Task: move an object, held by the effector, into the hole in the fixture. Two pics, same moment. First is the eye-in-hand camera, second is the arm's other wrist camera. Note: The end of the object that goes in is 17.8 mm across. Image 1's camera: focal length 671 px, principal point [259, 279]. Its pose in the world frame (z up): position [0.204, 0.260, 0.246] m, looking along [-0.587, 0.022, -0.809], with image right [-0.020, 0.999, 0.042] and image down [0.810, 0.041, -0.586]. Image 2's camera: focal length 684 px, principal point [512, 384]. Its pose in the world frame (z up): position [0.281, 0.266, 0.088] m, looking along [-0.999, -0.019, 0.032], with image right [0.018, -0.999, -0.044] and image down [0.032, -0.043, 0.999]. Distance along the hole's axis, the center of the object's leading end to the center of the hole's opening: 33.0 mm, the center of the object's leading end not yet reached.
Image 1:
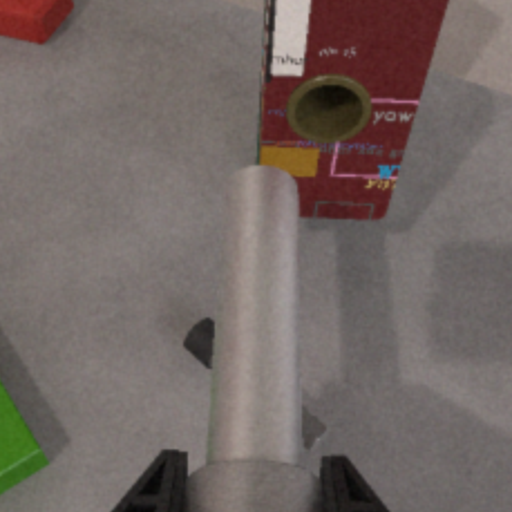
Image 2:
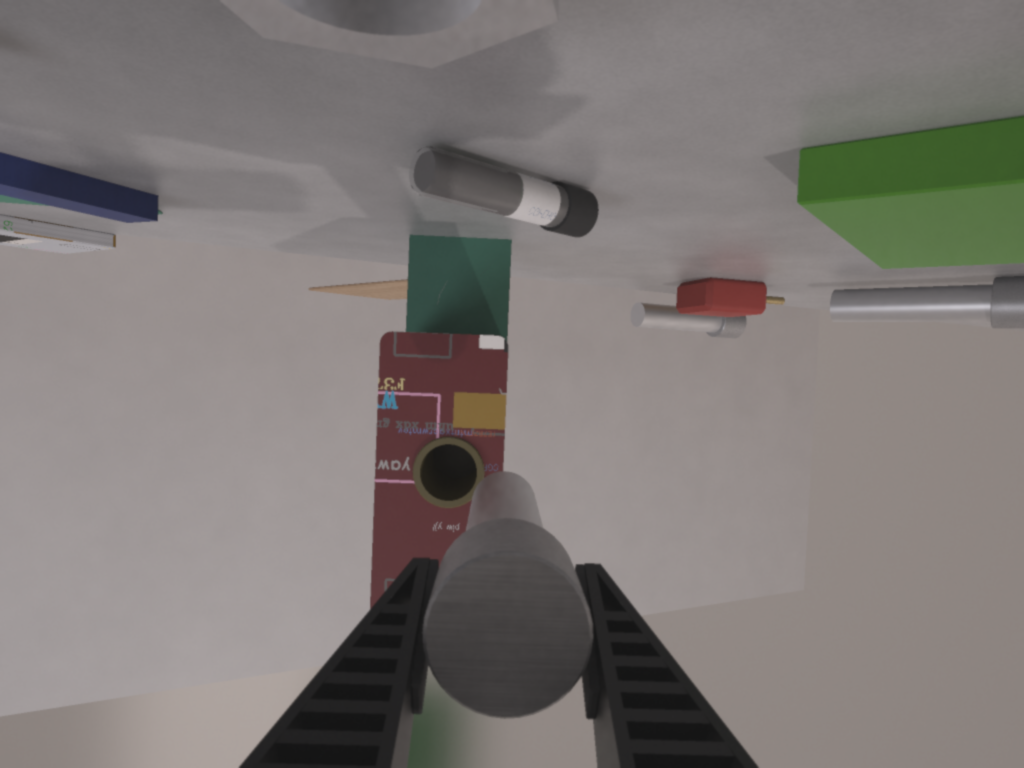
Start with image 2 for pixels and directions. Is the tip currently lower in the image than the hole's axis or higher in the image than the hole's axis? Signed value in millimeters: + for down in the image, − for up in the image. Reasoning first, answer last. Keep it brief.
Tip at [503, 502], hole at [448, 472]
Gap along the axis ≈ 33.0 mm
Pushed straight in, it lands at [503, 482]
Its miss has a component of 9.7 px down in the image
Scale that way ≈ 3.04 px/mm
Offset = 9.7 / 3.04 = 3.2 mm
So: 3.2

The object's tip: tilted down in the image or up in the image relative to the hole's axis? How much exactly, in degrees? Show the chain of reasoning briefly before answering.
Tip at [503, 502]
50 mm back along its center line: [505, 552]
If it were straight, that would be at [505, 552]
The difference has a component of 0.0 px up in the image
At about 4.8 px/mm, that's 0.0 / 4.8 = 0.0 mm
Its tail end leans asin(0.0 / 50) = 0° that way
So: 0°

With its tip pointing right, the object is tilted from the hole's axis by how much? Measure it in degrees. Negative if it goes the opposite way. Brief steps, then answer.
Tip at [503, 502]
50 mm back along its center line: [505, 552]
If it were straight, that would be at [505, 552]
The difference has a component of 0.0 px right
At about 4.85 px/mm, that's 0.0 / 4.85 = 0.0 mm
Its tail end leans asin(0.0 / 50) = 0° that way
So: 0

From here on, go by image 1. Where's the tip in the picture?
[261, 191]

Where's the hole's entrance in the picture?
[328, 112]

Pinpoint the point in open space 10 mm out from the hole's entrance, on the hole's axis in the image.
[330, 137]

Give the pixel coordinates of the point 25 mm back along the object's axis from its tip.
[259, 275]

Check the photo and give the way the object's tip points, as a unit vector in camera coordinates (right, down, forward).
[0.02, -0.81, 0.59]

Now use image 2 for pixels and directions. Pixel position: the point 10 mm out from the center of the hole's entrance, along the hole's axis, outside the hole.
[446, 477]

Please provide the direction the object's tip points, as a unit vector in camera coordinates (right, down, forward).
[-0.02, -0.03, 1.00]

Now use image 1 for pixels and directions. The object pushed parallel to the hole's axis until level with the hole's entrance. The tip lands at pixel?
[263, 102]

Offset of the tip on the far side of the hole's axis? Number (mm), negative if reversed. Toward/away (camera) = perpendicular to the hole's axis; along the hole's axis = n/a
-4.2
